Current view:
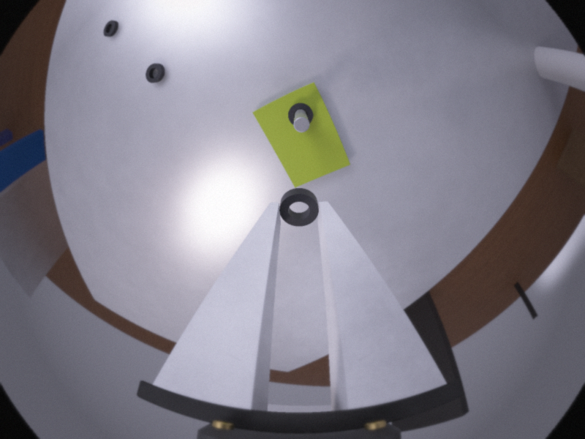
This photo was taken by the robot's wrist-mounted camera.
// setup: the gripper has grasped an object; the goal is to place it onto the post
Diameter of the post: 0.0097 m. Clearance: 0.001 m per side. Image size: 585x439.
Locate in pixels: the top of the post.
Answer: [301, 124]

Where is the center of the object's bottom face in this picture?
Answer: [299, 204]

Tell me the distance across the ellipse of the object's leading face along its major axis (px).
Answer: 37 px

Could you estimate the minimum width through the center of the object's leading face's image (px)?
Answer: 31 px

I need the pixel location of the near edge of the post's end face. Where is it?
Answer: [301, 118]

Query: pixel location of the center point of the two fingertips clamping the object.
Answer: [299, 212]

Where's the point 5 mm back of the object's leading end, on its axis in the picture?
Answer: [299, 209]

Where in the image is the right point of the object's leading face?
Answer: [317, 203]

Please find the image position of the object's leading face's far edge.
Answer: [299, 219]

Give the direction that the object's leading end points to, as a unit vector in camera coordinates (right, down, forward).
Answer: [0.02, -0.60, 0.80]

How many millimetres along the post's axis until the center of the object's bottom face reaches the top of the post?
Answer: Unclear from nearly end-on: roughly 15 to 29 mm. A look from the side would help.

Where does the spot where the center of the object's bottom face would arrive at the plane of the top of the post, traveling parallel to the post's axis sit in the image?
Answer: [298, 183]

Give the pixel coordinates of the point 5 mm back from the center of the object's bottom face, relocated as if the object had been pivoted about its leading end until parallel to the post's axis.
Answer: [299, 208]

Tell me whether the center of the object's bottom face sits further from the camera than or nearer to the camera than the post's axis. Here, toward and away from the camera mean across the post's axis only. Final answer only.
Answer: Further

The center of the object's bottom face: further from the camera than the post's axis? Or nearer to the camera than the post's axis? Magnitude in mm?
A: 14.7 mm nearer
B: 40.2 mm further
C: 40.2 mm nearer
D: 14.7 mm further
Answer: B
